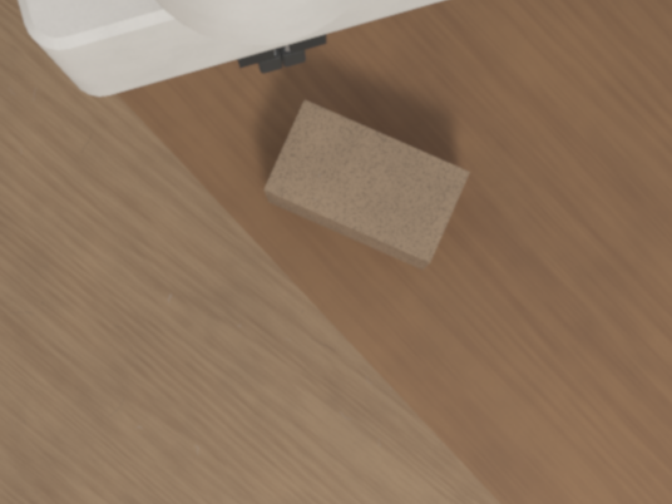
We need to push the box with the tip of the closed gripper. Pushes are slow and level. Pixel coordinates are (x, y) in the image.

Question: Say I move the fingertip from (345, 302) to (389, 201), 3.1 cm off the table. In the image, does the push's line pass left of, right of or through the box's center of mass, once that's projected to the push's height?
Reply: Right of it

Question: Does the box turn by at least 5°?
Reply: Yes.
